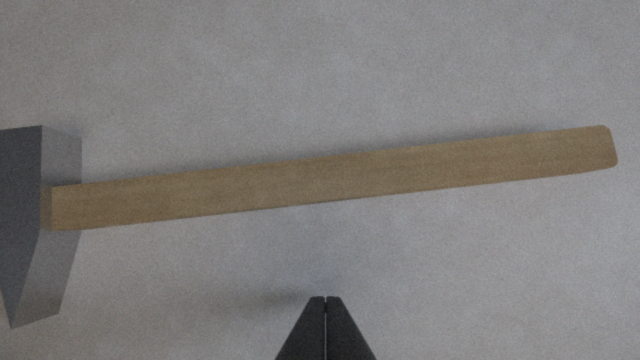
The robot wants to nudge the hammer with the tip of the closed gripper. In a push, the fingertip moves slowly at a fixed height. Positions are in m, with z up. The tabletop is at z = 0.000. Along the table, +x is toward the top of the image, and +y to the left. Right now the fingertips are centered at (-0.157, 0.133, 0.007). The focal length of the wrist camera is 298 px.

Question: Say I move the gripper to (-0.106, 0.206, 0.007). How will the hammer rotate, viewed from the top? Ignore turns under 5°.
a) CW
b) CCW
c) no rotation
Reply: b
